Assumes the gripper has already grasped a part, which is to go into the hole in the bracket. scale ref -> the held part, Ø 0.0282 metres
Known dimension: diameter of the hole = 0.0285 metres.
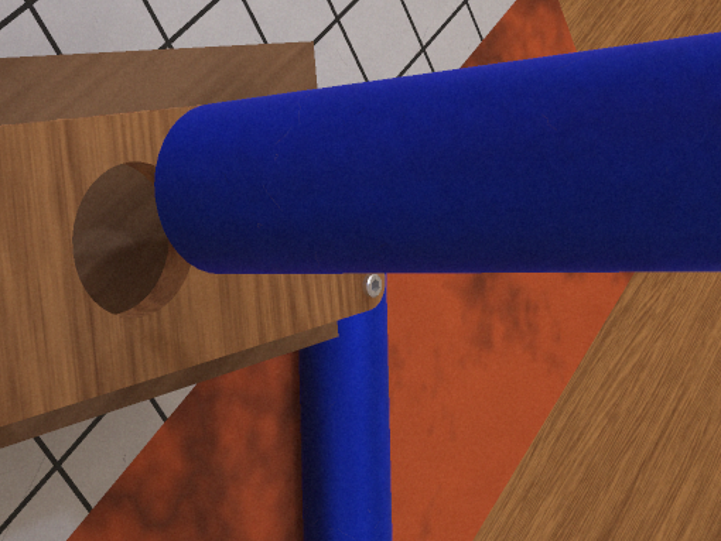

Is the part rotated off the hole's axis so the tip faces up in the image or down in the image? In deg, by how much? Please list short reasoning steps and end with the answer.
Tip at (220, 188)
50 mm back along its center line: (470, 170)
If it were straight, that would be at (469, 188)
The difference has a component of 18.1 px up in the image
At about 7.25 px/mm, that's 18.1 / 7.25 = 2.5 mm
Its rear end leans asin(2.5 / 50) = 3° that way, so its tip points down in the image
Answer: Down, 3°

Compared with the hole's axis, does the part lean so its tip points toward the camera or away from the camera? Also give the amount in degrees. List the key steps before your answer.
Tip at (220, 188)
50 mm back along its center line: (470, 170)
If it were straight, that would be at (469, 188)
The difference has a component of 0.7 px away from the camera
At about 4.2 px/mm, that's 0.7 / 4.2 = 0.2 mm
Its rear end leans asin(0.2 / 50) = 0° that way
Answer: 0°

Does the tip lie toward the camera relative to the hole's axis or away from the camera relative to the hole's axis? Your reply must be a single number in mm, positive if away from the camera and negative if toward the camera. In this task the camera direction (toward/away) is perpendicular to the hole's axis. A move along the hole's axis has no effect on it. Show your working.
Tip at (220, 188), hole at (136, 239)
Gap along the axis ≈ 26.4 mm
Pushed straight in, it lands at (118, 188)
Its miss has a component of 18.9 px toward the camera
Scale that way ≈ 4.36 px/mm
Offset = 18.9 / 4.36 = 4.3 mm
Answer: -4.3

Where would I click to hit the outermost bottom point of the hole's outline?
(134, 317)

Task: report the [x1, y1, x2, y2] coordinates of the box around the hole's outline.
[72, 161, 194, 317]
